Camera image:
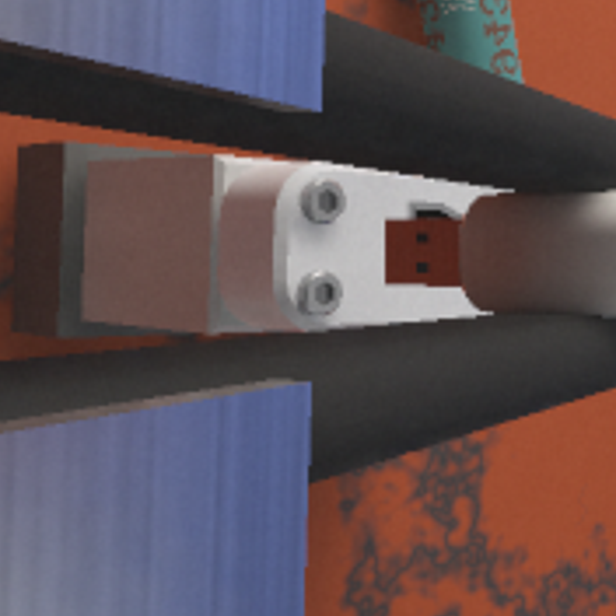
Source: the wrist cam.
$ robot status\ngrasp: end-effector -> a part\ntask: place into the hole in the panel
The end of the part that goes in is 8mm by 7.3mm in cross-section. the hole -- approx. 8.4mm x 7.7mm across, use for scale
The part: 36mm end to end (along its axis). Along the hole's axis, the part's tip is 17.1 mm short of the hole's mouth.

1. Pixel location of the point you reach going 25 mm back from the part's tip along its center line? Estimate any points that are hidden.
[580, 253]
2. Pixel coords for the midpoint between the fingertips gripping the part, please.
[570, 253]
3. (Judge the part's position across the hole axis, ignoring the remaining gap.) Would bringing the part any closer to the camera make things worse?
Yes
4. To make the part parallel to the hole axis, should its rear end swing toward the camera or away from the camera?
toward
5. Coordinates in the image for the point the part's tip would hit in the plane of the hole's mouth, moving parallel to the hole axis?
[320, 249]
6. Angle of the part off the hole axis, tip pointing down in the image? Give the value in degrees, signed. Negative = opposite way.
1.1
